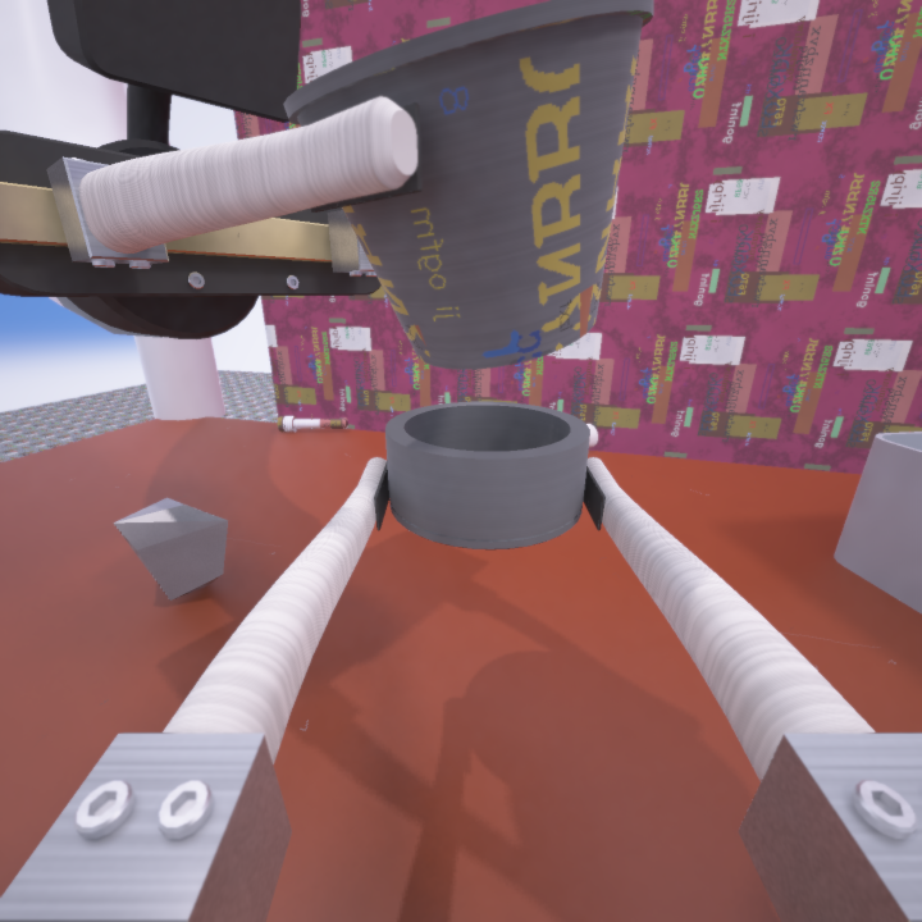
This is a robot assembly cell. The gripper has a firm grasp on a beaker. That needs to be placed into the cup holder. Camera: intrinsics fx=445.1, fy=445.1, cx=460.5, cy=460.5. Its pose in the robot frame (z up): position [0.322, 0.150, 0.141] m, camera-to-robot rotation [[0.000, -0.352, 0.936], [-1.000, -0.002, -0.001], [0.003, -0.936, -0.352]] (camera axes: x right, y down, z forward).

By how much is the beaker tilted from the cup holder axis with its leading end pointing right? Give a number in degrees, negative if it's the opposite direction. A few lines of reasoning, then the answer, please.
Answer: Leading end at (502, 328)
30 mm back along its center line: (479, 188)
If it were straight, that would be at (507, 187)
The difference has a component of 26.9 px left
At about 4.69 px/mm, that's 26.9 / 4.69 = 5.7 mm
Its top leans asin(5.7 / 30) = 11° that way, so its leading end points right
Answer: +11

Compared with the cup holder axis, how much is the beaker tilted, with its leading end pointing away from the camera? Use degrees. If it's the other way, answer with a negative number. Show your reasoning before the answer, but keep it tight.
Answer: If it were straight, the beaker would be seen about 86° from end-on
It's seen about 71° from end-on
Its top leans 86 - 71 = 15° closer to the camera, so its leading end points farther from the camera
Answer: +15

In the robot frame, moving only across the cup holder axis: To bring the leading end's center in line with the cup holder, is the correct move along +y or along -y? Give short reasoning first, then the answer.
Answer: Move right ≈ -3.5 mm, along [-0.07, -1.00, 0.00]
Move farther from the camera ≈ 9.4 mm, along [1.00, -0.07, 0.00]
y: -3.5 × -1.0 + 9.4 × -0.07 = 2.8 mm
Answer: +y

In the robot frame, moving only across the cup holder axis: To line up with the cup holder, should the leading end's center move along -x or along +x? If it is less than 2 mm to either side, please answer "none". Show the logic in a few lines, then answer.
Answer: Move right ≈ -3.5 mm, along [-0.07, -1.00, 0.00]
Move farther from the camera ≈ 9.4 mm, along [1.00, -0.07, 0.00]
x: -3.5 × -0.07 + 9.4 × 1.0 = 9.6 mm
Answer: +x

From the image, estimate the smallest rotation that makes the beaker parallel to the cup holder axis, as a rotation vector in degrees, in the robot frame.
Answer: [12, 14, 0]

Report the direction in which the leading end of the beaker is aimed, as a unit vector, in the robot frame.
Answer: [0.25, -0.21, -0.95]

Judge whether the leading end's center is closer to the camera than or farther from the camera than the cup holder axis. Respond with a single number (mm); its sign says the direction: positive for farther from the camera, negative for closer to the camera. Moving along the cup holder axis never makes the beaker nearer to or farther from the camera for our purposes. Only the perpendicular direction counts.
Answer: -9.4

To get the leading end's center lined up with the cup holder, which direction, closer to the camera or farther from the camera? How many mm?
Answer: Farther, 9.4 mm
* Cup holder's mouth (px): (486, 424)
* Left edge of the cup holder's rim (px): (405, 422)
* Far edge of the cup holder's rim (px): (488, 405)
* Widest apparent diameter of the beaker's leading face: 184 px
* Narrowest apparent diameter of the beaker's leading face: 63 px
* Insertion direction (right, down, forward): [0.00, 0.94, 0.35]
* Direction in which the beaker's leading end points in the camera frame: [0.21, 0.80, 0.56]
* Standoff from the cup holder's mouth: 26.9 mm
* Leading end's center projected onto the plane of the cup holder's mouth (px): (499, 434)
